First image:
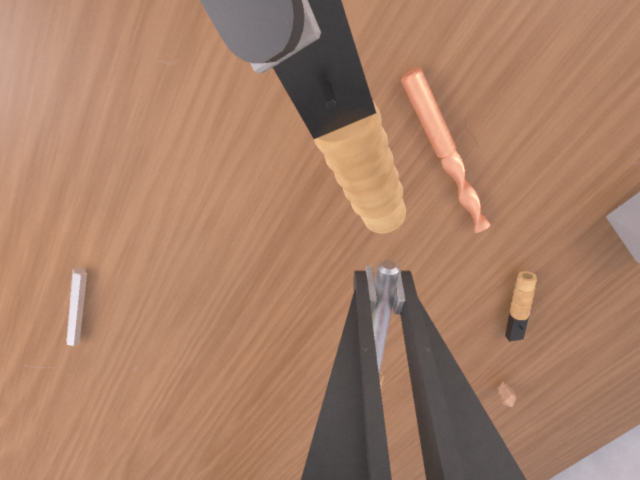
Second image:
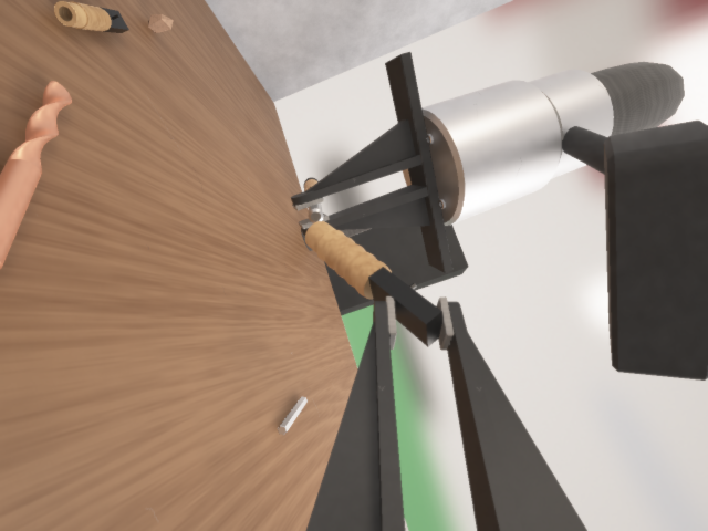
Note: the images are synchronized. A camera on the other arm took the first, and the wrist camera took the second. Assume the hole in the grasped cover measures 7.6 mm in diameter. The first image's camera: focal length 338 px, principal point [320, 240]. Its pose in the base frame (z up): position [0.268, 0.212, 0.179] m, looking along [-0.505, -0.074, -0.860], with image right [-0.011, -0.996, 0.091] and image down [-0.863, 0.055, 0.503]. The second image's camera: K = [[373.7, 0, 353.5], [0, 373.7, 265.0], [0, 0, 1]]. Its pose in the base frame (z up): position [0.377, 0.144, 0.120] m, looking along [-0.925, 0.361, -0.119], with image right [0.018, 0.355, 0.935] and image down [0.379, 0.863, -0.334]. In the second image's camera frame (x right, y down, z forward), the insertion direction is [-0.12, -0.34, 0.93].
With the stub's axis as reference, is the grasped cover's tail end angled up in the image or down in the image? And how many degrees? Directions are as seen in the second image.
14 degrees down
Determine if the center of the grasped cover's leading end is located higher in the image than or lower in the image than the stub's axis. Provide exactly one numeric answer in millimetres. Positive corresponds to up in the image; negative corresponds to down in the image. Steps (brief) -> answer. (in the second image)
Leading end at [317, 234], stub at [315, 216]
Gap along the axis ≈ 18.7 mm
Pushed straight on, it lands at [316, 224]
Its miss has a component of 7.4 px down in the image
Scale that way ≈ 2.07 px/mm
Offset = 7.4 / 2.07 = 3.6 mm
Final answer: -3.6
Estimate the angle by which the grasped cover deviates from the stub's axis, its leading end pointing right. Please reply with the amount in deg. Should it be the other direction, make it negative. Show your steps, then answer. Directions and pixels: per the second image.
Leading end at [317, 234]
50 mm back along its center line: [395, 297]
If it were straight, that would be at [323, 277]
The difference has a component of 76.3 px right
At about 3.07 px/mm, that's 76.3 / 3.07 = 24.9 mm
Its tail end leans asin(24.9 / 50) = 30° that way, so its leading end points left
Final answer: -30
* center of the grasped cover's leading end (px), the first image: [384, 214]
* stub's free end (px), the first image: [388, 264]
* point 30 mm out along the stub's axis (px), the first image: [402, 181]
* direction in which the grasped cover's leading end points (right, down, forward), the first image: [0.37, 0.42, 0.83]
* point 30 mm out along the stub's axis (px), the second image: [318, 233]
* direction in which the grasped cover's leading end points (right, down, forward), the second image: [-0.60, -0.49, 0.64]
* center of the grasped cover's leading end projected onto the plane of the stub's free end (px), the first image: [377, 262]
